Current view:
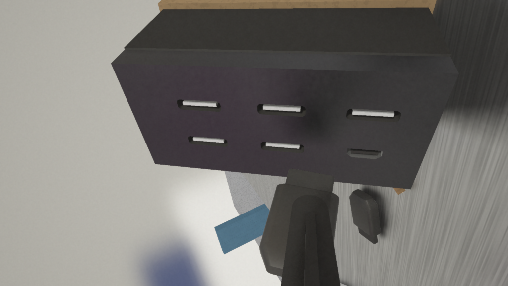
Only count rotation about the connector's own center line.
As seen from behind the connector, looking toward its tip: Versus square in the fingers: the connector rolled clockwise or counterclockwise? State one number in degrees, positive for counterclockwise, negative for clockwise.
0
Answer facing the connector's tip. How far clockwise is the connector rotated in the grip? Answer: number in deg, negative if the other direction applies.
0
